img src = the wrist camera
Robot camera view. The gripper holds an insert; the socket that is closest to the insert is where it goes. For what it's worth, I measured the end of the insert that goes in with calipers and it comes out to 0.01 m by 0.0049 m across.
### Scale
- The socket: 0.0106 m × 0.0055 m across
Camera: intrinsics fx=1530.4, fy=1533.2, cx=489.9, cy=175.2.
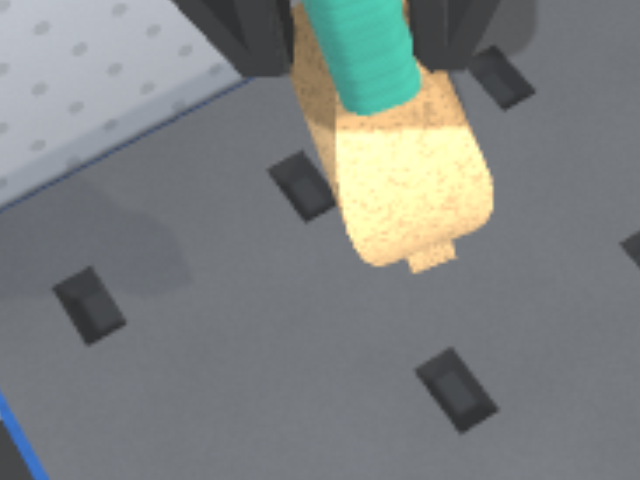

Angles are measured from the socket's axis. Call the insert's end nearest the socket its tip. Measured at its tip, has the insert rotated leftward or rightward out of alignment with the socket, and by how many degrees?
Rightward, 5°
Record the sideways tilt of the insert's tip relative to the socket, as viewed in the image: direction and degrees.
Right, 5°
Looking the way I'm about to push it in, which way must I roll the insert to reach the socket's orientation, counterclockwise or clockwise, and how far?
Counterclockwise, 14°.
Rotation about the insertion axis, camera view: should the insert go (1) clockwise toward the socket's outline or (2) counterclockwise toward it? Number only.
2
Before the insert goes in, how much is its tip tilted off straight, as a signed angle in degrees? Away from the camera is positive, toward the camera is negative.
+7°
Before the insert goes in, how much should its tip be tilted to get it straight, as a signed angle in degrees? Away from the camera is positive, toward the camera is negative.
-7°
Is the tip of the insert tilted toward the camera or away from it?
away
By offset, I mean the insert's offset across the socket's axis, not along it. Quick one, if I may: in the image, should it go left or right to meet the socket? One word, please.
right
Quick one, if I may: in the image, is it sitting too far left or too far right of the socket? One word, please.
left
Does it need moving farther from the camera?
No.
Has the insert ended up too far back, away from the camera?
Yes
